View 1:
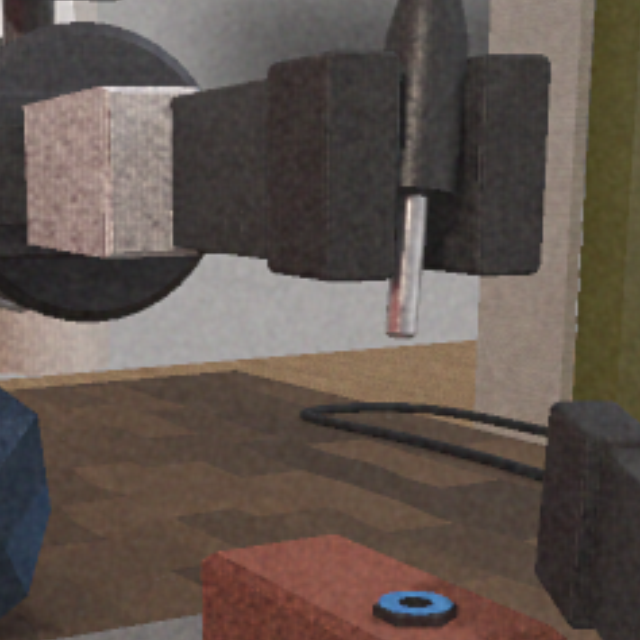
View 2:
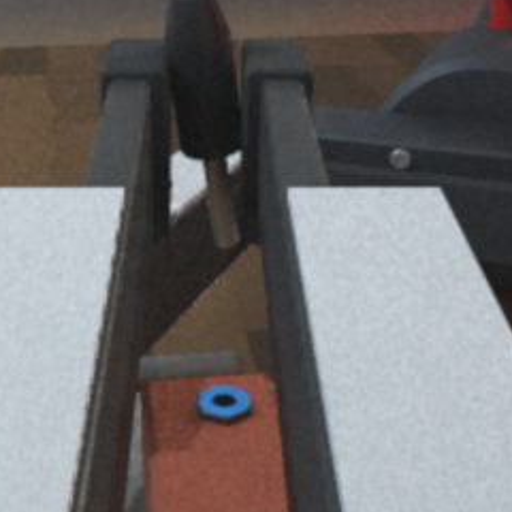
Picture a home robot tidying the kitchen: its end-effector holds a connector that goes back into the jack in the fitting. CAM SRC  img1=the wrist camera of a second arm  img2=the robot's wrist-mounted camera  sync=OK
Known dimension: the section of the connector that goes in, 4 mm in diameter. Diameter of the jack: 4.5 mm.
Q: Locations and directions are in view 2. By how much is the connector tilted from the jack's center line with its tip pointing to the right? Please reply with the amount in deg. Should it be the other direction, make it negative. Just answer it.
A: 7

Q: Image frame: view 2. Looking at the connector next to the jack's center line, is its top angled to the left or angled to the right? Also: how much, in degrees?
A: Left, 7 deg

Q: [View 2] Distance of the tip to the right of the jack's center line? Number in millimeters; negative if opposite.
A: 0.3

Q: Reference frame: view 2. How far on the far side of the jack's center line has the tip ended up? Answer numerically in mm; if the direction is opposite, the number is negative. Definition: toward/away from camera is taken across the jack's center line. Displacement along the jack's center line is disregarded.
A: -5.5

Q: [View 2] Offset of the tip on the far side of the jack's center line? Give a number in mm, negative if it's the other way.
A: -5.5

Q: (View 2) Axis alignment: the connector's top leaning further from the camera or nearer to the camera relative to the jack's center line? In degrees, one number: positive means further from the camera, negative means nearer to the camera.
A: -6

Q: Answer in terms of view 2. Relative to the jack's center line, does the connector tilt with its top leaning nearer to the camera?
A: Yes
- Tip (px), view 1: (400, 338)
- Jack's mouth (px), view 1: (415, 602)
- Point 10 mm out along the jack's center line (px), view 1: (417, 526)
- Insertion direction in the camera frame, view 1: [0.01, 0.97, 0.23]
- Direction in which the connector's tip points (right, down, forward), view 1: [-0.08, 0.99, 0.09]
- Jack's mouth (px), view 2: (224, 400)
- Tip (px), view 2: (226, 243)
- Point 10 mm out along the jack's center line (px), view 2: (224, 350)
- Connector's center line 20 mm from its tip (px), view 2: (211, 134)
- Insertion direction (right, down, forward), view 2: [0.00, 0.95, 0.32]
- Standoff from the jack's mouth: 33.2 mm
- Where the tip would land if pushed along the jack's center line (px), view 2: (225, 418)
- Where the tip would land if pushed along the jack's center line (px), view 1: (393, 590)
